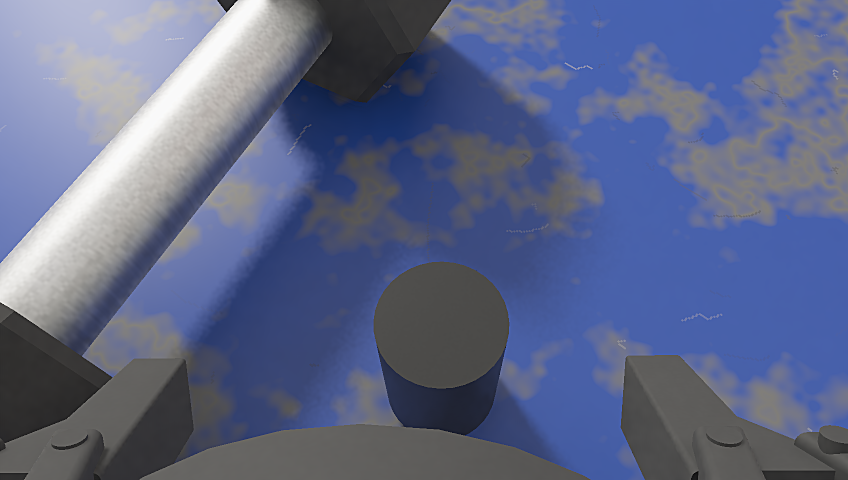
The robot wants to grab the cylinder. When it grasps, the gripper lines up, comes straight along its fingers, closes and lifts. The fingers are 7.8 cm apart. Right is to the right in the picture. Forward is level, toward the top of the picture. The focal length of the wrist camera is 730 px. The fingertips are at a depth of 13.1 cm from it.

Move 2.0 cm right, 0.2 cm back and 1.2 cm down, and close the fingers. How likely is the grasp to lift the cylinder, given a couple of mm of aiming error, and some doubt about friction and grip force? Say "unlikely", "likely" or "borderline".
unlikely
